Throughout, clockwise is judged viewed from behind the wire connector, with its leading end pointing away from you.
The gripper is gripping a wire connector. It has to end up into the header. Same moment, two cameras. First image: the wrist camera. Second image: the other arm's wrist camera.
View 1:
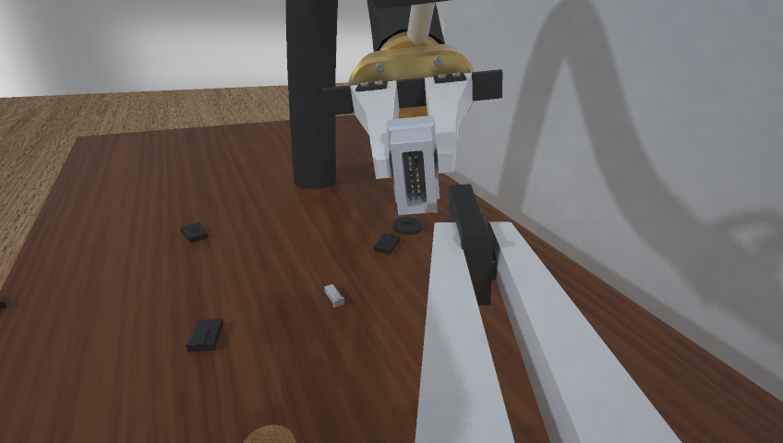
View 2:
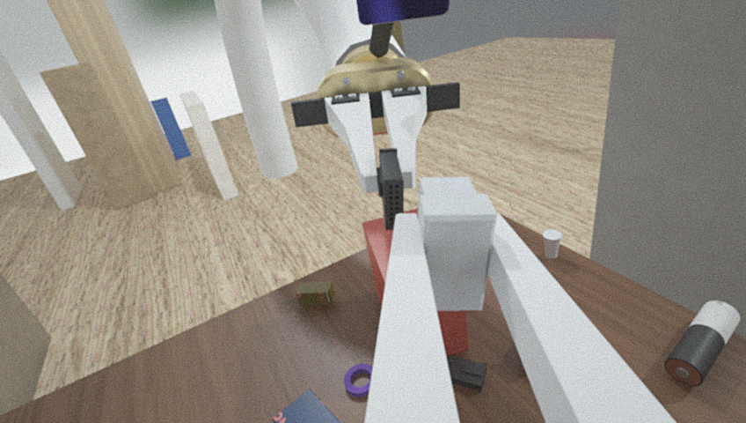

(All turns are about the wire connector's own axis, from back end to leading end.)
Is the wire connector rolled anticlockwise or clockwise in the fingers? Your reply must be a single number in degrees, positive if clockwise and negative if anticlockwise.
-4.1
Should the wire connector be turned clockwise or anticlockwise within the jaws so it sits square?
Clockwise
